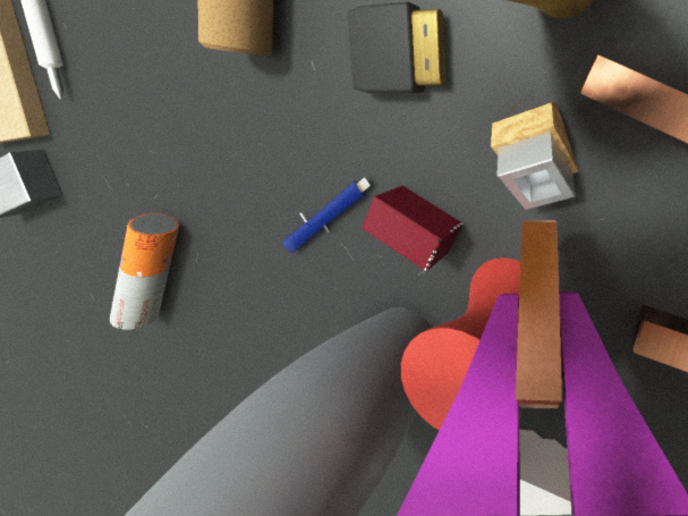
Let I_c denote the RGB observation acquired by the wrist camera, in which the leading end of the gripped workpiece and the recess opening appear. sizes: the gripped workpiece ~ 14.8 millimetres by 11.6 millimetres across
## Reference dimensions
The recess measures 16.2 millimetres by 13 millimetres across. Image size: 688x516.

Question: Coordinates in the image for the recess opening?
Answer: (537, 186)
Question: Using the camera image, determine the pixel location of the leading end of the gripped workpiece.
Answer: (539, 229)
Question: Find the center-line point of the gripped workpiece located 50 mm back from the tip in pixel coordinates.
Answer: (538, 400)
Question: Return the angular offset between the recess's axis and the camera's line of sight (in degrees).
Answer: 53 deg
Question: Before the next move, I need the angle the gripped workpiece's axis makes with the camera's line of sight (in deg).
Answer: 64 deg
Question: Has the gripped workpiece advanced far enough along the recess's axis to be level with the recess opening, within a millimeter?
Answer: No
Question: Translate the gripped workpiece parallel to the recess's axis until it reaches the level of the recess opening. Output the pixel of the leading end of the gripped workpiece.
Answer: (538, 190)
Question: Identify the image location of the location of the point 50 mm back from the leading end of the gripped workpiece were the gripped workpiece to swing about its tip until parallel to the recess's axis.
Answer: (546, 398)
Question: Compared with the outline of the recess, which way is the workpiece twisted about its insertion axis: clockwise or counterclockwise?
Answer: It's twisted clockwise.
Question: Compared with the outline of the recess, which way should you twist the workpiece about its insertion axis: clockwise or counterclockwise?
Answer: Twist it counterclockwise.
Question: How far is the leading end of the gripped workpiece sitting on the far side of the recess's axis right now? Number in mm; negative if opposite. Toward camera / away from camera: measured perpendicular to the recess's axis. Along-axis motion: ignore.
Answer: 2.5
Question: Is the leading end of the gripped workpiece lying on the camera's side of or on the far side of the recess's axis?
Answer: Far side
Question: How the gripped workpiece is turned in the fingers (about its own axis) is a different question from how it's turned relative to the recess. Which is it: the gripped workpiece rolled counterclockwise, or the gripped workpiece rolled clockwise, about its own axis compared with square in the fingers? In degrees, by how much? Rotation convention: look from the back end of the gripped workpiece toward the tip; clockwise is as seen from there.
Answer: 0 deg
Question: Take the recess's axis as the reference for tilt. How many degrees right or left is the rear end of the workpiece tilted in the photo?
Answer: 2° left.
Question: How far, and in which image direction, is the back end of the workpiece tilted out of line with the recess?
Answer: 2° to the left
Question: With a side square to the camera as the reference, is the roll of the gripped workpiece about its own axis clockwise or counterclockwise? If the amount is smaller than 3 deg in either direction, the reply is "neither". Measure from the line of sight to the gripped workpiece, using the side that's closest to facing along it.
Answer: neither
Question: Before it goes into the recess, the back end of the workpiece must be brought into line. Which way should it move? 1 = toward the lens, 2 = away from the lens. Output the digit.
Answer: 1
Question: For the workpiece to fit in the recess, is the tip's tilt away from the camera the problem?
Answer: No
